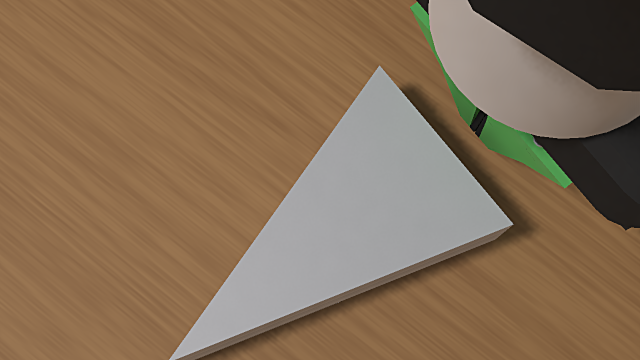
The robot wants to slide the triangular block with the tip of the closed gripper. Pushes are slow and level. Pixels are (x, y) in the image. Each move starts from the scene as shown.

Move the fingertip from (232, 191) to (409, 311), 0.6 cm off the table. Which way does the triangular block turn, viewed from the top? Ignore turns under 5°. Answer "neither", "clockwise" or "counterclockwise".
counterclockwise

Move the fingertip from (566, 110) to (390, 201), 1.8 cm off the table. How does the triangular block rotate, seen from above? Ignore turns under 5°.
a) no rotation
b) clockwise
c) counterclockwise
a

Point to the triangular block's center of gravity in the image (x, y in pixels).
(353, 222)

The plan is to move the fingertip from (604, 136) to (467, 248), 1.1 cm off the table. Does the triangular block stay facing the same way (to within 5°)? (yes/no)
no

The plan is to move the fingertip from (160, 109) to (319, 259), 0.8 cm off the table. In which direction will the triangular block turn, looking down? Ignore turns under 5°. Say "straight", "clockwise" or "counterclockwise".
counterclockwise

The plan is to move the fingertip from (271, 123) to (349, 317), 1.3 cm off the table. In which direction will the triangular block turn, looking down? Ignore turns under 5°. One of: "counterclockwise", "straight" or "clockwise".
counterclockwise

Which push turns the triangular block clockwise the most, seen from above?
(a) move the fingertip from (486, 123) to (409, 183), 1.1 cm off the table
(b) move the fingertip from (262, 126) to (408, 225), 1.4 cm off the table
(b)
